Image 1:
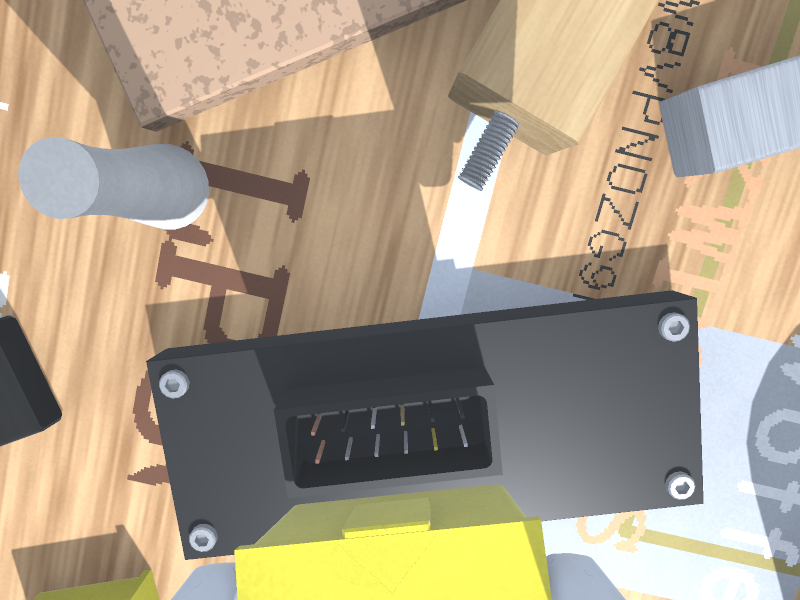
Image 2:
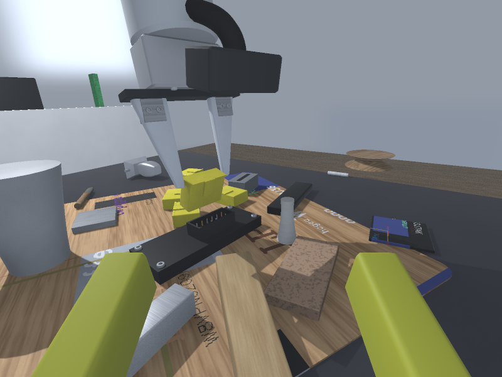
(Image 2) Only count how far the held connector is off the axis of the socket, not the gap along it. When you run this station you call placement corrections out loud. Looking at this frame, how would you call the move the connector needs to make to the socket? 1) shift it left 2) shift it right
2

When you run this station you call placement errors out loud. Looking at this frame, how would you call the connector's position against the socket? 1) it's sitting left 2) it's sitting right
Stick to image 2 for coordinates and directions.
1

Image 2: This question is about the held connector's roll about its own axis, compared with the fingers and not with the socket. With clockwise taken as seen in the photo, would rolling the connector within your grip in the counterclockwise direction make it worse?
Yes

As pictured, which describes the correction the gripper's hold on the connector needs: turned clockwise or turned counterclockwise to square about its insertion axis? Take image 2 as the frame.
It needs to be turned clockwise.

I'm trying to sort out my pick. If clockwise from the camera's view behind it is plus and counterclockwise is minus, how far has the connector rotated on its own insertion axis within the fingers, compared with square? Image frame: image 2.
-4°

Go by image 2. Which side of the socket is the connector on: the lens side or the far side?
the far side

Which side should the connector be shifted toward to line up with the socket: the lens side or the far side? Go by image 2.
the lens side

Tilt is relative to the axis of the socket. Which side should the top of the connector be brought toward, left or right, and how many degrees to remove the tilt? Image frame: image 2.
Left, 11°

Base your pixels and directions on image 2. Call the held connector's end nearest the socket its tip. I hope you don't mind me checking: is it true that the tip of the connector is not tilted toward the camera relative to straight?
Yes
